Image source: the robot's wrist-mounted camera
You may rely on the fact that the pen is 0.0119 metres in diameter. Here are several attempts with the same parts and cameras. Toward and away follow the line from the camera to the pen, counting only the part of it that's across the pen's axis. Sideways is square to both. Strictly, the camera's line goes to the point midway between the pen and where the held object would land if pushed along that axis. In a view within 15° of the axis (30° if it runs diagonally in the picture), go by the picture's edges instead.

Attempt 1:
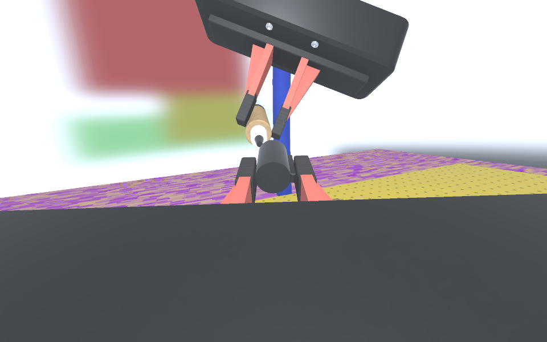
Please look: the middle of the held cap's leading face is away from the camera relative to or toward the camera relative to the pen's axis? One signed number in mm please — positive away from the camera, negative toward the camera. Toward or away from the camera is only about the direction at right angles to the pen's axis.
4
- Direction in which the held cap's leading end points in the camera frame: [-0.01, -0.45, 0.89]

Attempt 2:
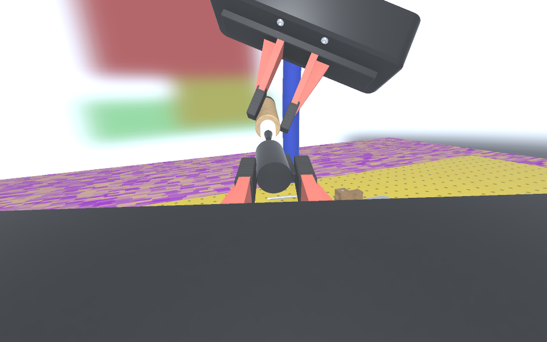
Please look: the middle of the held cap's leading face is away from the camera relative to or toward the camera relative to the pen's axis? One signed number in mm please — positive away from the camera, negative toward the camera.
2
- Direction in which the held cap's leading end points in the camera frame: [-0.09, -0.46, 0.89]

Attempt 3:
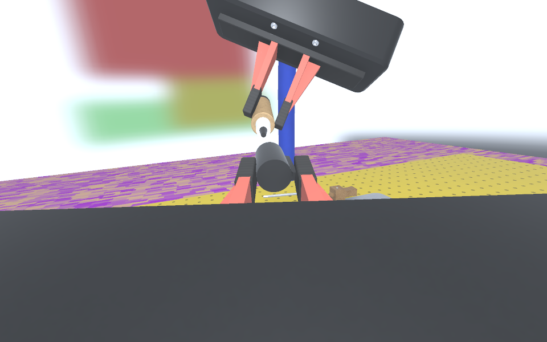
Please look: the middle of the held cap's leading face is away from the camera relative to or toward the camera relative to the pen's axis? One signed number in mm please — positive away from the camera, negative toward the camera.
3
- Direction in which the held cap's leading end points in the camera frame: [-0.09, -0.38, 0.92]

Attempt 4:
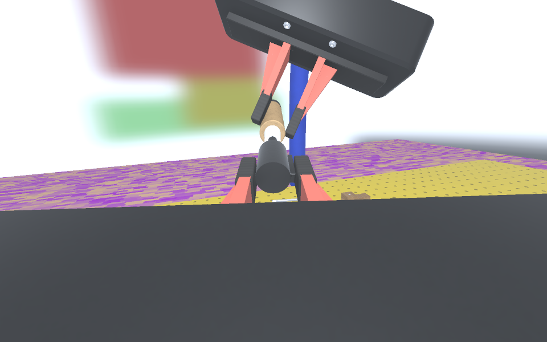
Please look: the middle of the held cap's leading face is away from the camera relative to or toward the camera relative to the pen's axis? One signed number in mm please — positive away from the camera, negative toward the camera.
0
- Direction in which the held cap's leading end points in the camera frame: [-0.01, -0.45, 0.89]

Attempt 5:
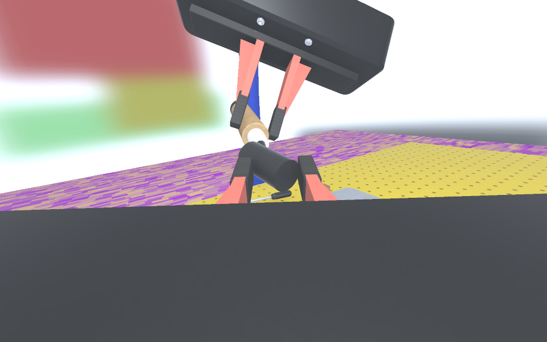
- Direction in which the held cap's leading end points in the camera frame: [-0.64, -0.37, 0.67]

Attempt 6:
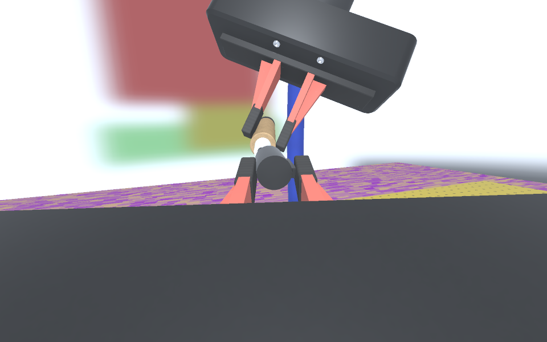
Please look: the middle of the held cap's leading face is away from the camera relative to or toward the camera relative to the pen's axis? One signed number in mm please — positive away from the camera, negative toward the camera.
-1
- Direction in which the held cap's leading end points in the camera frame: [-0.10, -0.26, 0.96]

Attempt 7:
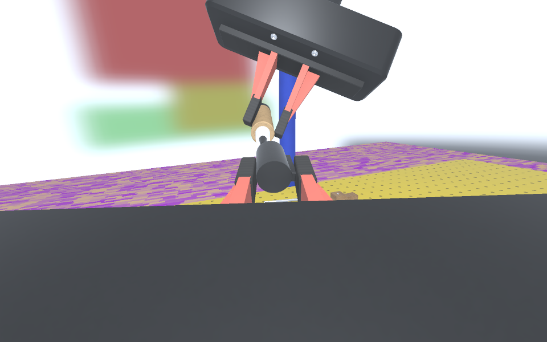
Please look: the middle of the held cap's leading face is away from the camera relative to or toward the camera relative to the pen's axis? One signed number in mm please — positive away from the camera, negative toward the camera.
-3
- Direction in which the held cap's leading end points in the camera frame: [-0.07, -0.43, 0.90]

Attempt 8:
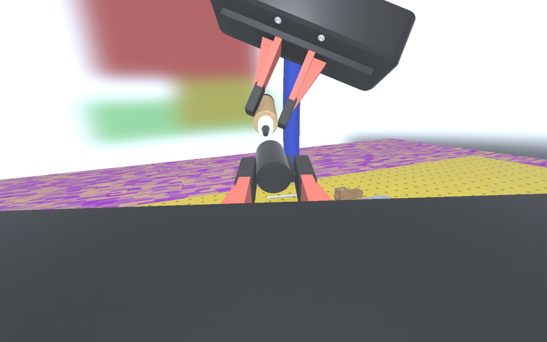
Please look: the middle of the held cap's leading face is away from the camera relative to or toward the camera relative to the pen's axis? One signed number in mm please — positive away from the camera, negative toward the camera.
5
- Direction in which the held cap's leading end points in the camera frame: [-0.07, -0.45, 0.89]
